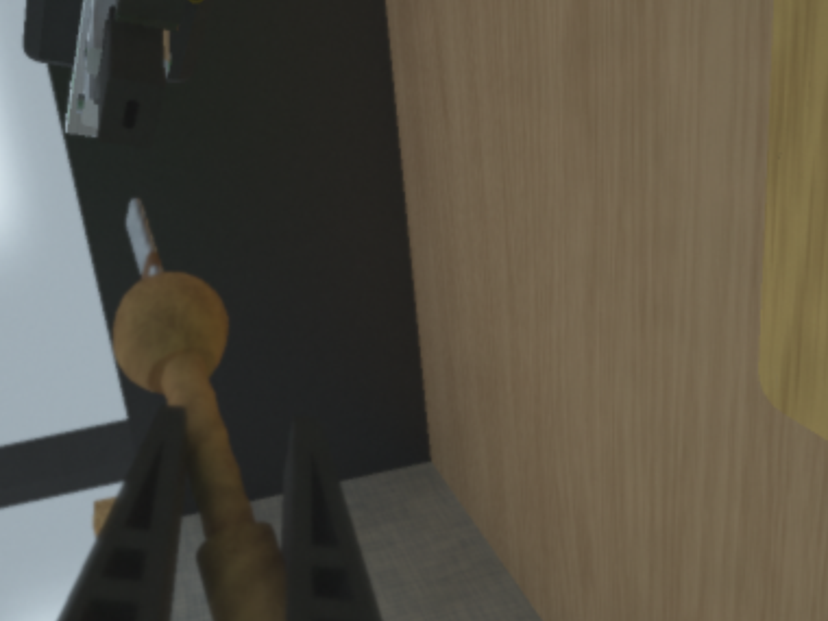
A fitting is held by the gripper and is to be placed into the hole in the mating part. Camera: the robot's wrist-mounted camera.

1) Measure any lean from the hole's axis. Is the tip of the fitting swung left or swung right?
It's swung left.
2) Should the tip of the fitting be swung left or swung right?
It should be swung right.
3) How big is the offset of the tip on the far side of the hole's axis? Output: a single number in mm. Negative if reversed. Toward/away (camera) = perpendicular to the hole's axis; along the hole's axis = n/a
-2.6
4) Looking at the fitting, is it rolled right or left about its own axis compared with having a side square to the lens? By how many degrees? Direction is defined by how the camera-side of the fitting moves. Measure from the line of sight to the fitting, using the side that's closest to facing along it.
20.7° right
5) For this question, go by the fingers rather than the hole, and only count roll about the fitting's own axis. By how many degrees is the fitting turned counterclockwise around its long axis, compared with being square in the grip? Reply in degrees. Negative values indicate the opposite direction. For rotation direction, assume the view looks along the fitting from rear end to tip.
-12.6
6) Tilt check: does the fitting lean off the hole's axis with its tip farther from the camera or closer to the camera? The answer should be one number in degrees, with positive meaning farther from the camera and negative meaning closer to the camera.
-0.4
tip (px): (133, 211)
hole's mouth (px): (130, 114)
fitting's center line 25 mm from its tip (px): (171, 338)
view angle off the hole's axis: 39.3°
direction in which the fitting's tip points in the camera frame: [-0.27, -0.74, 0.62]
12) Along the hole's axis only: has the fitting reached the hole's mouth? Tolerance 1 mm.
no
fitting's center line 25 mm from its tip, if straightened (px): (134, 341)
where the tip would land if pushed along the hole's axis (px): (132, 103)
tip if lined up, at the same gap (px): (131, 223)
